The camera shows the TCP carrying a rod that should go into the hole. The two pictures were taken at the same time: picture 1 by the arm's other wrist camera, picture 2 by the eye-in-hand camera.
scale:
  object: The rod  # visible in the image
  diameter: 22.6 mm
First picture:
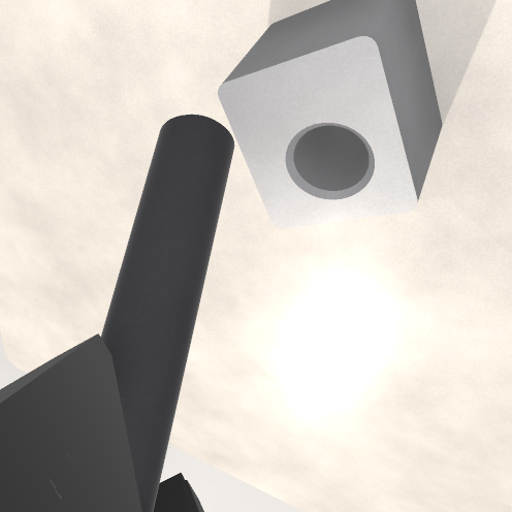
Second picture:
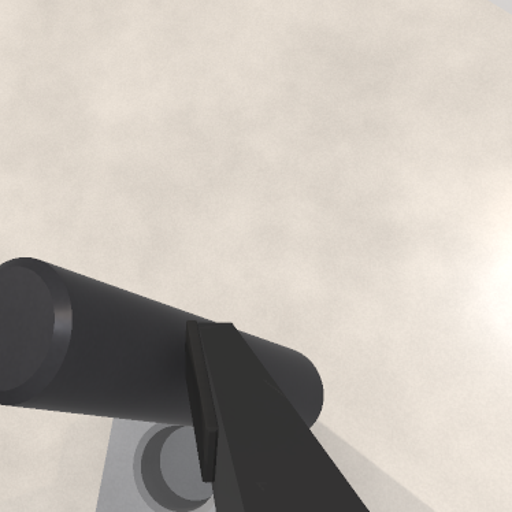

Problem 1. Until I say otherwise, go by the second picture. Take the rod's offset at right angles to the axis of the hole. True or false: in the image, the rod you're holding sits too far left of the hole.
False
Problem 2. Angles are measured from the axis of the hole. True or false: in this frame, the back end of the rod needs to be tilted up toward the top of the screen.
False
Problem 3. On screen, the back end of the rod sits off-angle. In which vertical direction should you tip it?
Down
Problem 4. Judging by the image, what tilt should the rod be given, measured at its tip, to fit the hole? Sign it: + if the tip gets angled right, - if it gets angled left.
-21.2°
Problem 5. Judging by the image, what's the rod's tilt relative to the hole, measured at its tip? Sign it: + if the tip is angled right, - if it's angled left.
21.2°
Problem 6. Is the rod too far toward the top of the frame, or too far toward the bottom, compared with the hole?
Too far toward the top
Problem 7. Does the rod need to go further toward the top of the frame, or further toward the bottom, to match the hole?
Further toward the bottom
